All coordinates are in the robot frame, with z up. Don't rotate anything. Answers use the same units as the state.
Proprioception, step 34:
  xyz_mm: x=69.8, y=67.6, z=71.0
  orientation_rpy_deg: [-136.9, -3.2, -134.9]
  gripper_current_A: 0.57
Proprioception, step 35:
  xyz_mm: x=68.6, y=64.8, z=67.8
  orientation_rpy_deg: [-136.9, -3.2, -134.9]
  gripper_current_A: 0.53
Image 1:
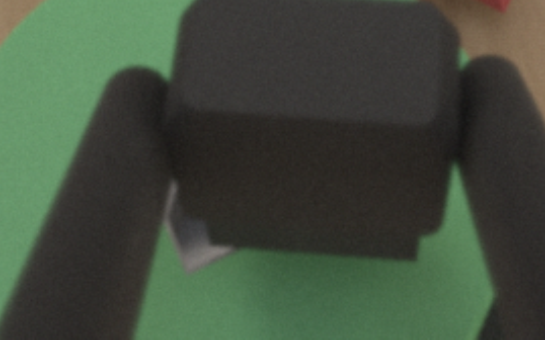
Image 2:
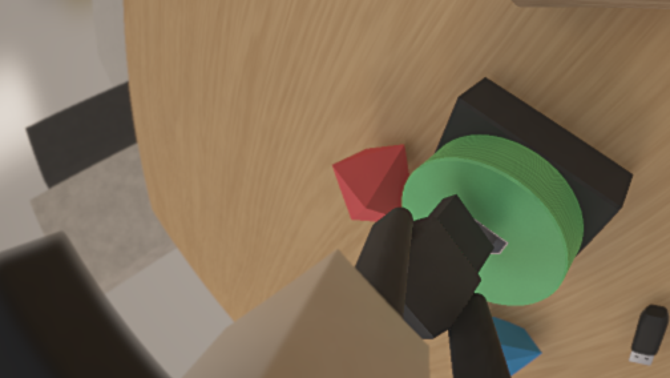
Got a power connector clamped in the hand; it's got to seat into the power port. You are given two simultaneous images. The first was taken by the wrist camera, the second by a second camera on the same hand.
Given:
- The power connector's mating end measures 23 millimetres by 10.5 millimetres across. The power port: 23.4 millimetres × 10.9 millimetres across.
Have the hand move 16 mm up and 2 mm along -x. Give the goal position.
x=66.6, y=64.8, z=83.8
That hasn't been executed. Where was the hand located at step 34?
x=69.8, y=67.6, z=71.0
